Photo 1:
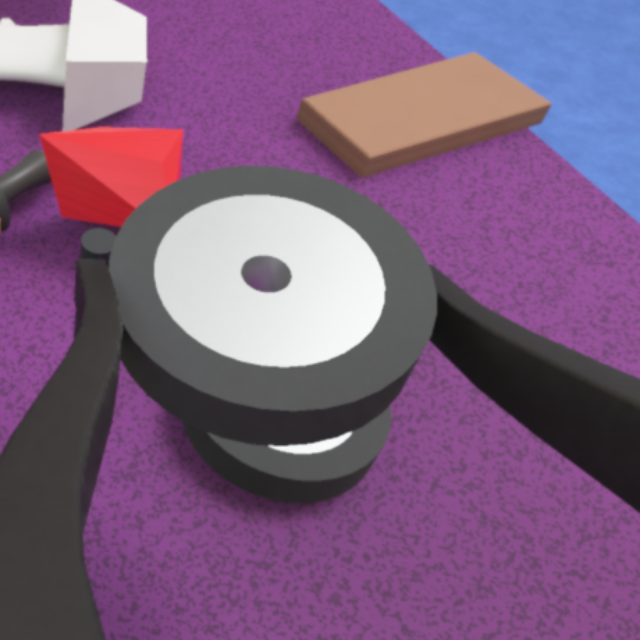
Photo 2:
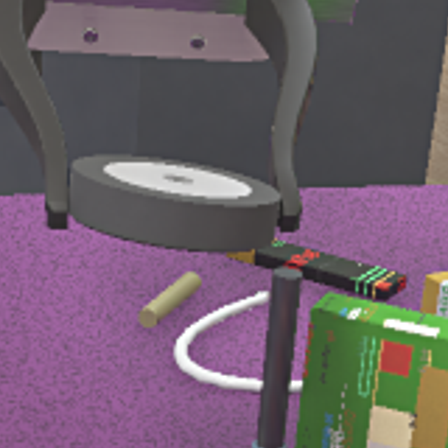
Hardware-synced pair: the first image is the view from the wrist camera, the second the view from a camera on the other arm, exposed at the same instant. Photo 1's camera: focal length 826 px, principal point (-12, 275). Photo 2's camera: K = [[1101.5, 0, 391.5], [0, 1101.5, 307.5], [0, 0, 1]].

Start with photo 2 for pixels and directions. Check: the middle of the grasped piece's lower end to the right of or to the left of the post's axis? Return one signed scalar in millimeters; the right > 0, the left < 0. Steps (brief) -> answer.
Bottom at (172, 224), post at (287, 272)
Gap along the axis ≈ 3.5 mm
Pushed straight on, it lands at (171, 238)
Its miss has a component of 118.4 px to the left
Scale that way ≈ 4.19 px/mm
Offset = 118.4 / 4.19 = 28.3 mm
Answer: -28.3
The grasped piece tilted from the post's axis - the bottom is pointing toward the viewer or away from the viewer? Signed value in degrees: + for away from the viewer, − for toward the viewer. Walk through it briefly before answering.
If it were straight, the grasped piece would be seen about 72° from end-on
It's seen about 77° from end-on
Its top leans 77 - 72 = 5° away from the viewer, so its bottom points toward the viewer
Answer: -5
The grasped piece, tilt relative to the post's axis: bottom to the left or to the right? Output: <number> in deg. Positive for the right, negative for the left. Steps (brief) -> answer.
Bottom at (172, 224)
10 mm back along its center line: (177, 185)
If it were straight, that would be at (175, 185)
The difference has a component of 2.7 px to the right
At about 4.19 px/mm, that's 2.7 / 4.19 = 0.6 mm
Its top leans asin(0.6 / 10) = 3° that way, so its bottom points to the left
Answer: -3
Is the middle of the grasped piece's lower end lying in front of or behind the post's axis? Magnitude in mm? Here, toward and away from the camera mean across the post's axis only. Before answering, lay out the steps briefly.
Photo 2: bottom at (172, 224), post at (287, 272)
Photo 1: bottom at (255, 316), post at (99, 240)
Let g be the gap along the axis, d the offset away from photo 2's camera, and s the offset to the right in photo 2
s ≈ -28.3 mm
In photo 2 it looks 8.7 mm out along the axis: 0.94 g + 0.34 d + 0.02 s = 8.7
In photo 1 it looks -10.4 mm out along the axis: 0.72 g - 0.69 d + 0.02 s = -10.4
Solving: g = 3.4 mm, d = 17.8 mm
Answer: behind, 17.8 mm
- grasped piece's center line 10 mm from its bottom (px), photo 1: (264, 279)
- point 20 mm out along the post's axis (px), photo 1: (107, 159)
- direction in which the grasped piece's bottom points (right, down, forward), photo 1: [0.10, 0.63, 0.77]
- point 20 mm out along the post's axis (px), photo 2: (296, 191)
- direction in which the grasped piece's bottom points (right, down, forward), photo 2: [-0.19, 0.95, 0.26]
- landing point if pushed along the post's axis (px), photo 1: (251, 329)
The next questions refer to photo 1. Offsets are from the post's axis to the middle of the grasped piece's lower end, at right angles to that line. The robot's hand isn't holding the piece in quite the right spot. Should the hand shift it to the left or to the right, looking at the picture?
It should shift it to the left.
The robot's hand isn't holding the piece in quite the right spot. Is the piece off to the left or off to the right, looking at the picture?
It's off to the right.
